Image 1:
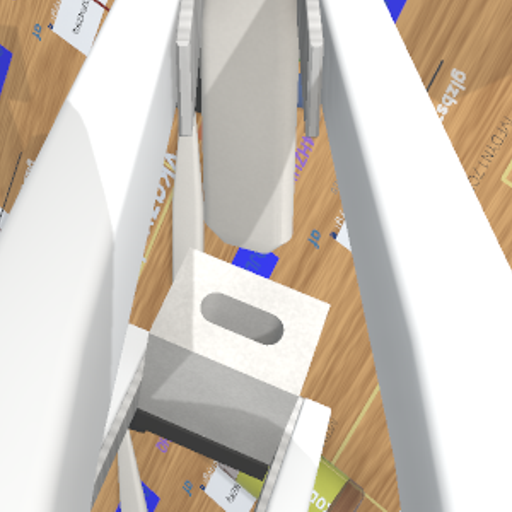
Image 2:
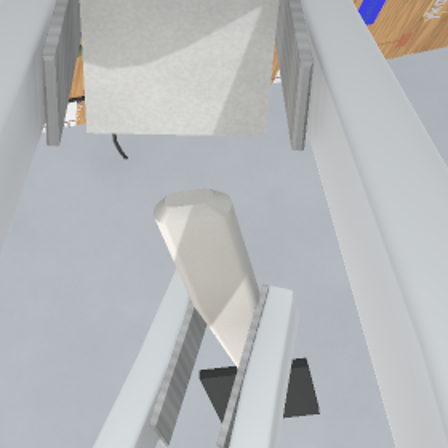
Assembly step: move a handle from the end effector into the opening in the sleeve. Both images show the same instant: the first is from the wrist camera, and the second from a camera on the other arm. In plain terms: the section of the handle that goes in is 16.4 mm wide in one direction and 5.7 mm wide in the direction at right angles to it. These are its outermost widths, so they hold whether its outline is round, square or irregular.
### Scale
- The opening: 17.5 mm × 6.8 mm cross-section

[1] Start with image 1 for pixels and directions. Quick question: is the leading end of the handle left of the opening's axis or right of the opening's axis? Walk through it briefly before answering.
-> Leading end at (247, 242), opening at (242, 318)
Gap along the axis ≈ 27.4 mm
Pushed straight in, it lands at (228, 313)
Its miss has a component of 14.1 px left
Scale that way ≈ 5.02 px/mm
Offset = 14.1 / 5.02 = 2.8 mm
Answer: left

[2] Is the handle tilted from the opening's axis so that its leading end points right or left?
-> right

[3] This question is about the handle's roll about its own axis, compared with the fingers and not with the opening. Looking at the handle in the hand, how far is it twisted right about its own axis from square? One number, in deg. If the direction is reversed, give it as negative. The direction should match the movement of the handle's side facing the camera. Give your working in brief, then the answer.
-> Across its leading end, its midline runs from (222, 235) to (273, 249)
Square in the fingers, that would run from (220, 242) to (274, 242)
So it's rolled about 21° left
Answer: -21

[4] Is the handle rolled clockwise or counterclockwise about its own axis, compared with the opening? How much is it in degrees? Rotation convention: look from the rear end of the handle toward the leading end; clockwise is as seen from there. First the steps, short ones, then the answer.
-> Across its leading end, its midline runs from (222, 235) to (273, 249)
Matched to the opening, that would run from (222, 235) to (273, 248)
So it's rolled about 1° clockwise
Answer: clockwise, 1°

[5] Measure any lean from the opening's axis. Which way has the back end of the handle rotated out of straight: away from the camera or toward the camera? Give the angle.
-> Away from the camera, 13°

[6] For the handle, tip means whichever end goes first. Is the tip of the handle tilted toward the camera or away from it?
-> toward
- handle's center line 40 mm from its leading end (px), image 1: (249, 57)
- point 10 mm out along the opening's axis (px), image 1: (249, 294)
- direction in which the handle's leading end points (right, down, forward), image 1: [-0.02, 0.86, 0.51]
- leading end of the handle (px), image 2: (188, 197)
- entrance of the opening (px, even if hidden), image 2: (177, 95)
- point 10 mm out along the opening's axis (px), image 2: (176, 134)
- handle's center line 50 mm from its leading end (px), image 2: (228, 302)
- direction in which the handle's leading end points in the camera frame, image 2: [-0.17, -0.66, -0.73]
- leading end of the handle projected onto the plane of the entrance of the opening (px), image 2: (192, 96)
